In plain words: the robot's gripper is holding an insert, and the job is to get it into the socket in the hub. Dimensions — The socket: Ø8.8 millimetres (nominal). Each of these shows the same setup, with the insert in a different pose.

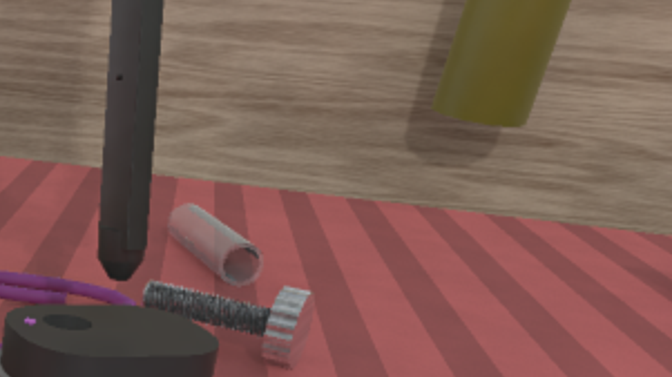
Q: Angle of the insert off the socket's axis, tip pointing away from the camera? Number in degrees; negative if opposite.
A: -5

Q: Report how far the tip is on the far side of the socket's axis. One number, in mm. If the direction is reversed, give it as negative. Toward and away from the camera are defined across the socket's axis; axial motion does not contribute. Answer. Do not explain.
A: 4
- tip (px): (119, 279)
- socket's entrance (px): (67, 322)
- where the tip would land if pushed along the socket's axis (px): (112, 321)

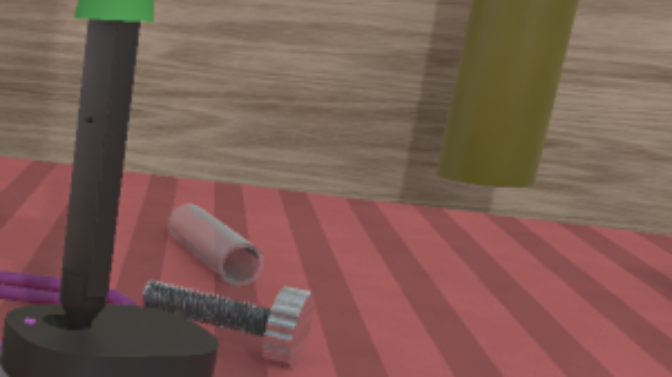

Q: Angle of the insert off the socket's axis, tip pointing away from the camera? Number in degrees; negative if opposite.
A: -2

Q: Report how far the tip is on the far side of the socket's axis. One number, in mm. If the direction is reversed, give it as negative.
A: -4
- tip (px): (79, 322)
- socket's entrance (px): (67, 322)
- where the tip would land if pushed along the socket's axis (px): (78, 330)

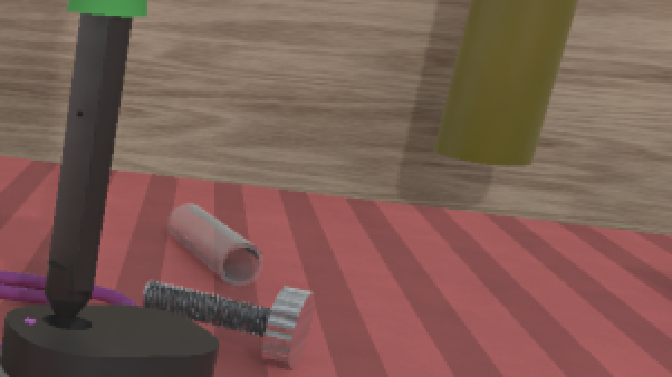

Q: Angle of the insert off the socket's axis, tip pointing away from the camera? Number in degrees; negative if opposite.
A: 0

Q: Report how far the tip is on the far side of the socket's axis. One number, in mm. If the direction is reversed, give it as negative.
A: -4
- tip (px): (64, 315)
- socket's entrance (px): (67, 322)
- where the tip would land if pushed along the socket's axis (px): (63, 327)

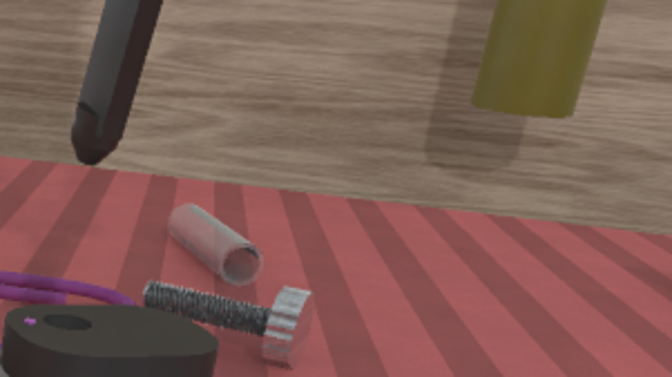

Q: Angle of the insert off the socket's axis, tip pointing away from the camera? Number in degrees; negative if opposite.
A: 10

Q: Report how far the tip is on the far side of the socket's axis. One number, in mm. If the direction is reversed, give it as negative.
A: -2
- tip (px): (87, 161)
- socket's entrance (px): (67, 322)
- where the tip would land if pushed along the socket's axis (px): (64, 325)

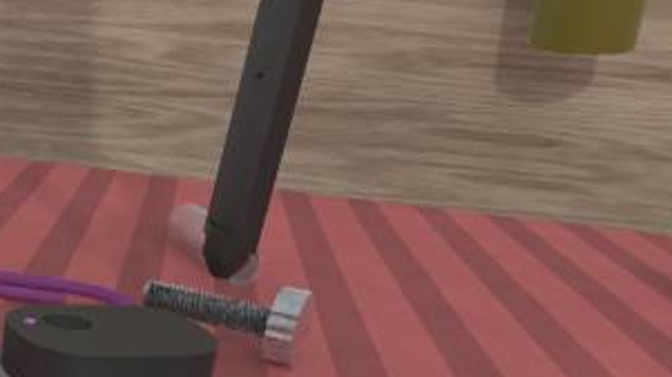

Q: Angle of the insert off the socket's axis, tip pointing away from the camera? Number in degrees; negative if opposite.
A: 2
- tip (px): (220, 276)
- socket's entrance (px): (67, 322)
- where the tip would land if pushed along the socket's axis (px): (210, 331)

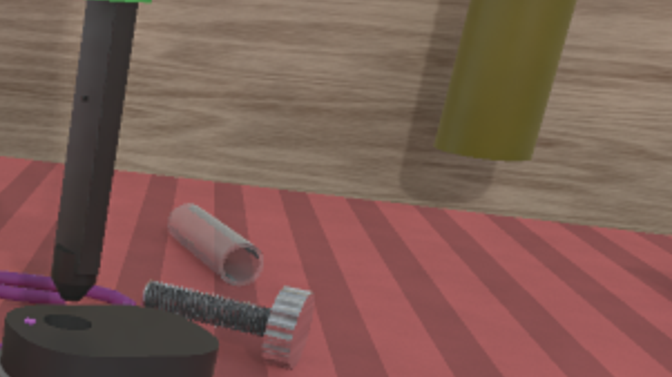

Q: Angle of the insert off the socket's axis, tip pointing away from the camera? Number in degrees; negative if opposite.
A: 0

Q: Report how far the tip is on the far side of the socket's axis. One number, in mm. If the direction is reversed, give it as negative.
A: 0
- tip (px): (70, 298)
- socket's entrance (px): (67, 322)
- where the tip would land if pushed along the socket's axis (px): (67, 322)

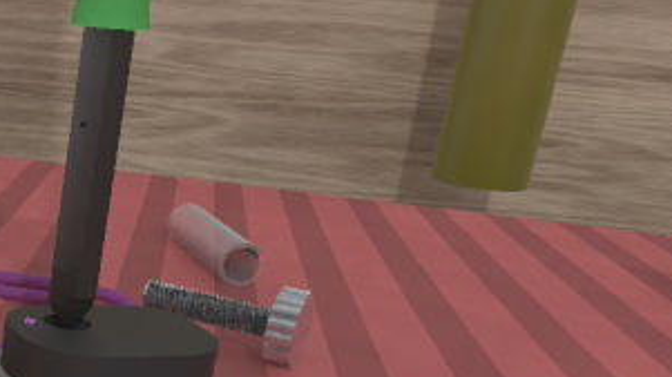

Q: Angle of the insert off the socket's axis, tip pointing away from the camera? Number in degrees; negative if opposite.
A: 0

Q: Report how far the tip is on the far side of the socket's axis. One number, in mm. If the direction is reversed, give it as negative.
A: 0
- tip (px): (67, 321)
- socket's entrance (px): (67, 322)
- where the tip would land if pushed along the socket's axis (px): (67, 322)

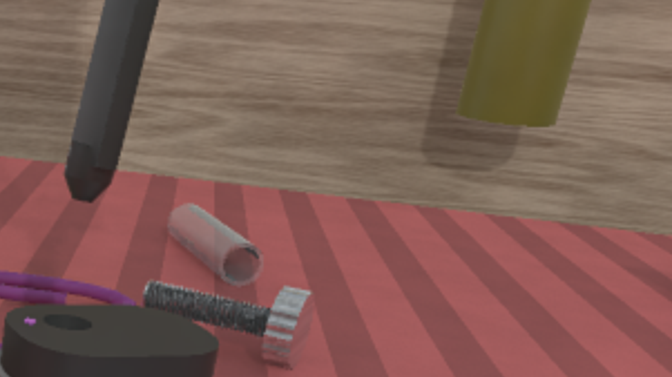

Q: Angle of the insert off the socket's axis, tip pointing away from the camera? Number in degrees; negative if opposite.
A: -6

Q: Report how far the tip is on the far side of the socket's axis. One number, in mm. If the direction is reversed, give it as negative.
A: -4
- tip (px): (82, 200)
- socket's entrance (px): (67, 322)
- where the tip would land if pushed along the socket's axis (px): (64, 329)
